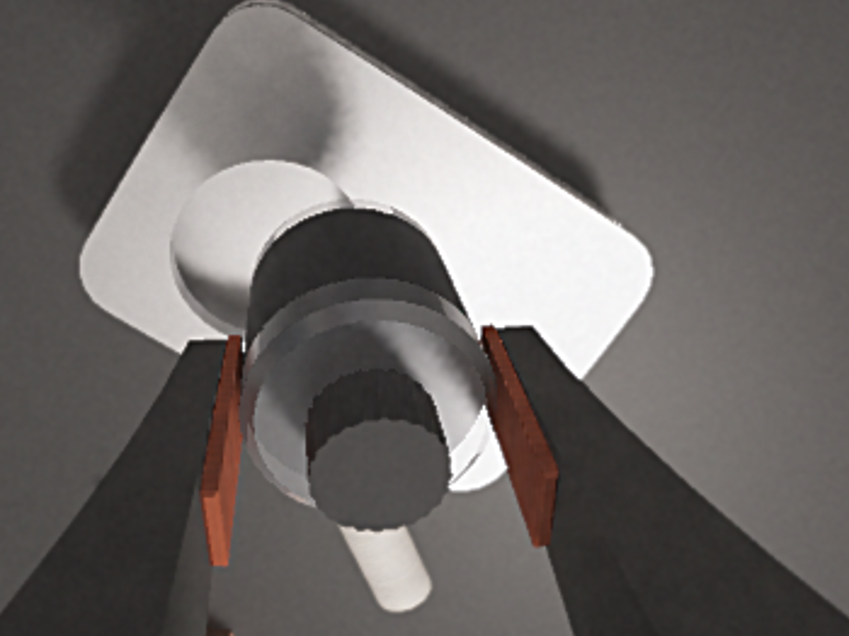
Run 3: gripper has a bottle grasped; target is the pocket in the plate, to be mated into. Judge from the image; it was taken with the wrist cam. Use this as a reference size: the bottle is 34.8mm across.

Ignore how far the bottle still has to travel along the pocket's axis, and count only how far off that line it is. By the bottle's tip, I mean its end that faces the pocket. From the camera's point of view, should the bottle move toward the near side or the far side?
Toward the far side.
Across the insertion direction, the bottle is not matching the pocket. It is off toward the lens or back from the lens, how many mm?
Toward the lens, 6.9 mm.
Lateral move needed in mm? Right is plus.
-15.1 mm
